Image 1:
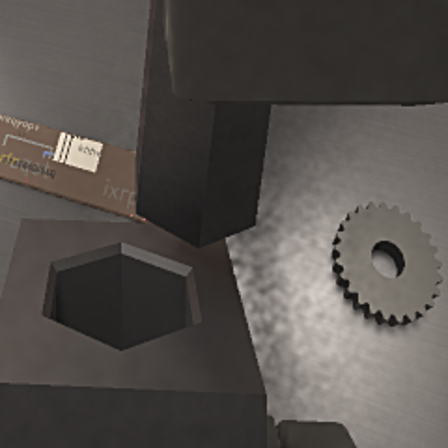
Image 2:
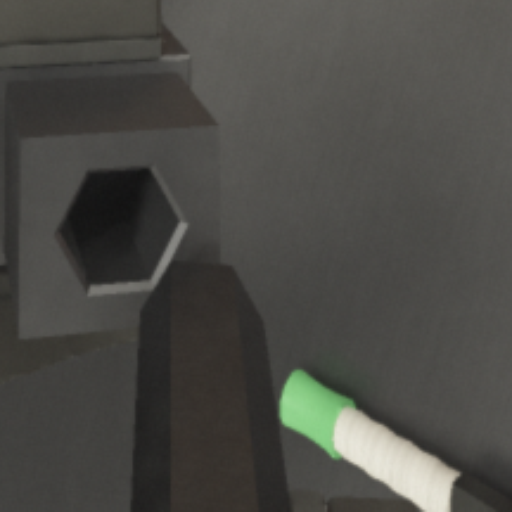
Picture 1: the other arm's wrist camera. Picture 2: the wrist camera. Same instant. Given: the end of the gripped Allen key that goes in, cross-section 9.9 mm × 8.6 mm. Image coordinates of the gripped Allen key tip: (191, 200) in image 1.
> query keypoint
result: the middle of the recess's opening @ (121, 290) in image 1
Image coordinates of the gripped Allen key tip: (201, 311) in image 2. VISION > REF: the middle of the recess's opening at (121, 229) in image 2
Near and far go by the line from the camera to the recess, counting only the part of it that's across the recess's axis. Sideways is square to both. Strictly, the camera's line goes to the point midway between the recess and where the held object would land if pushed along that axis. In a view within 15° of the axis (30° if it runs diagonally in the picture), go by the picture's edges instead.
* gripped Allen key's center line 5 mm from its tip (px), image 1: (198, 141)
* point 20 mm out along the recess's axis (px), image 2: (192, 400)
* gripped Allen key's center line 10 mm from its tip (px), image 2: (205, 410)
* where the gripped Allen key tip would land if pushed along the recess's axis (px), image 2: (189, 289)
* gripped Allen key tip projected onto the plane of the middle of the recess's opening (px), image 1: (191, 244)
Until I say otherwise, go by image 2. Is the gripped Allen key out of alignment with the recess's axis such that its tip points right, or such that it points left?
right
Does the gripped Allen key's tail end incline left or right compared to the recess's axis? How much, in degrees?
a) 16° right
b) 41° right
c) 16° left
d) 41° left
c
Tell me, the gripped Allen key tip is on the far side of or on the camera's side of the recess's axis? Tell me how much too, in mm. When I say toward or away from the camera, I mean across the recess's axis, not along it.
7.2 mm to the far side
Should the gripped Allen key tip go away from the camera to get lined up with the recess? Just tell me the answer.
no
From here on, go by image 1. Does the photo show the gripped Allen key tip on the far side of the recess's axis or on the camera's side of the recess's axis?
far side
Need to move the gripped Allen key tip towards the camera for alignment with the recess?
yes
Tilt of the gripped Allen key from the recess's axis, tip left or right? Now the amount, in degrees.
5° left
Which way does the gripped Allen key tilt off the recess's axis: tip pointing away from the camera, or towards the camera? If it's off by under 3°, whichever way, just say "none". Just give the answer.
away
